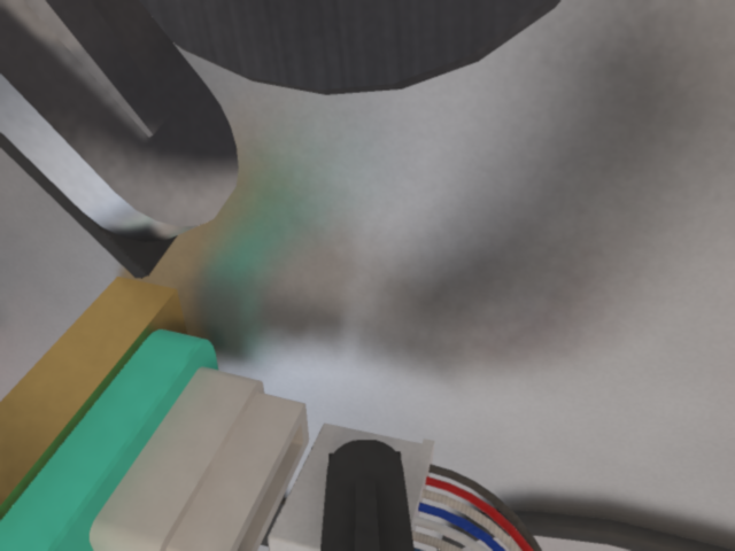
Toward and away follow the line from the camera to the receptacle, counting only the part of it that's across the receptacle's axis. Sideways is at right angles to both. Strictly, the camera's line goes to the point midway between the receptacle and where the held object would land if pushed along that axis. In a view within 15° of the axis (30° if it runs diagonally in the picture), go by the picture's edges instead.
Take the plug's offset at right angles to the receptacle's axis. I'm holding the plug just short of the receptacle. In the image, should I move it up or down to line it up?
down
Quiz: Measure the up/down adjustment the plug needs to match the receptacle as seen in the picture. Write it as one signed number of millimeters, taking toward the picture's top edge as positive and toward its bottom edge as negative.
-3 mm
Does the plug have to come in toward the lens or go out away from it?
in
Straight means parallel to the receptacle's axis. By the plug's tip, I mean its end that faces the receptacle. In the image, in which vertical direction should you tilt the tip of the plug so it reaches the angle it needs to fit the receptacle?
Up
